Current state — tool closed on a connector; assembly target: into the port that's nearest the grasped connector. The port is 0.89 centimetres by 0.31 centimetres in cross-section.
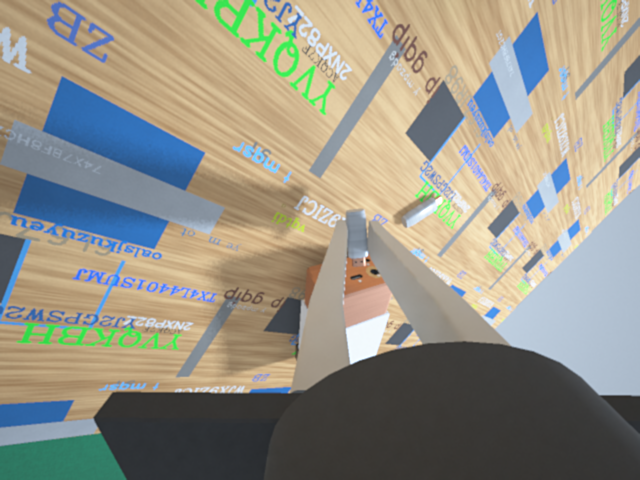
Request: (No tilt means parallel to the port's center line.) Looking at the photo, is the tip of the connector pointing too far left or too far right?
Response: It's pointing too far right.
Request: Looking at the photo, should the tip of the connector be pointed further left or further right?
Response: It should be pointed further left.
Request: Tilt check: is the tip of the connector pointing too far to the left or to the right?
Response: right
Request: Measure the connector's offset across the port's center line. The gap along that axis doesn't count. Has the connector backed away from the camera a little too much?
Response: No
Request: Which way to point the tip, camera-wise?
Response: Away from the camera.
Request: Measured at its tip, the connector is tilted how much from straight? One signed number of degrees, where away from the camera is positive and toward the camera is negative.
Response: -9.6°
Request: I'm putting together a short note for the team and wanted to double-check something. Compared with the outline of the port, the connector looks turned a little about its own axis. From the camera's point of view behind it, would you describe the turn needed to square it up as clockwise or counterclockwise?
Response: Counterclockwise
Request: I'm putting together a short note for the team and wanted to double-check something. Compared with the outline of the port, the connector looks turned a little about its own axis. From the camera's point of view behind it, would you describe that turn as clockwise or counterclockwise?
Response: Clockwise
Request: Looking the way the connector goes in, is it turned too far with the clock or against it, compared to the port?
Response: With it
